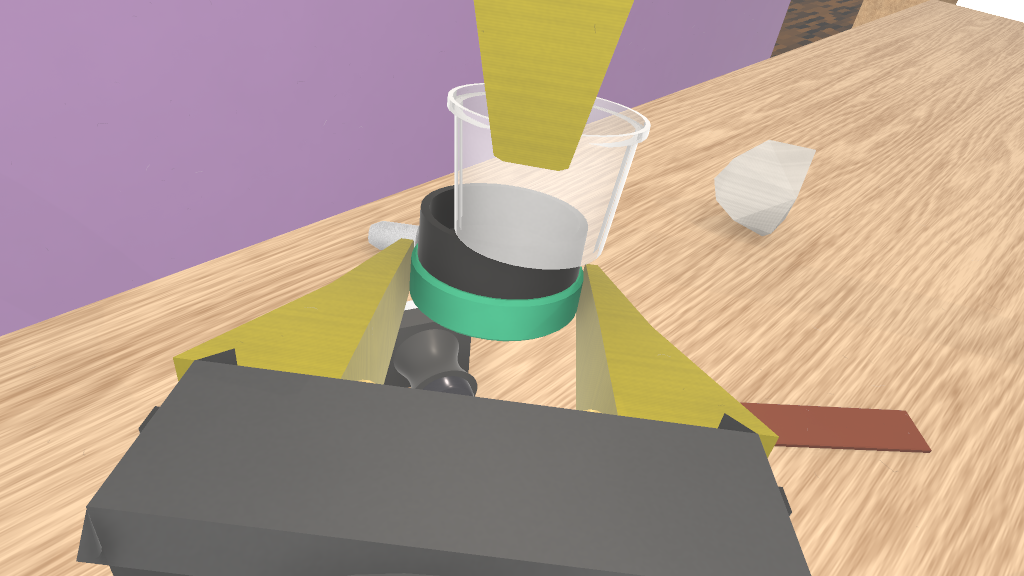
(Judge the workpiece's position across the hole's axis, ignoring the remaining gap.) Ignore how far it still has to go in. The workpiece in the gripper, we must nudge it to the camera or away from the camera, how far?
Away from the camera, 12.6 mm.

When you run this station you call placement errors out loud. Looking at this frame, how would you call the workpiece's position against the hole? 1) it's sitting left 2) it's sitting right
2

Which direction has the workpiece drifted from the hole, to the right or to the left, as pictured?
It has drifted to the right.

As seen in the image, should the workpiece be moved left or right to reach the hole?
Left
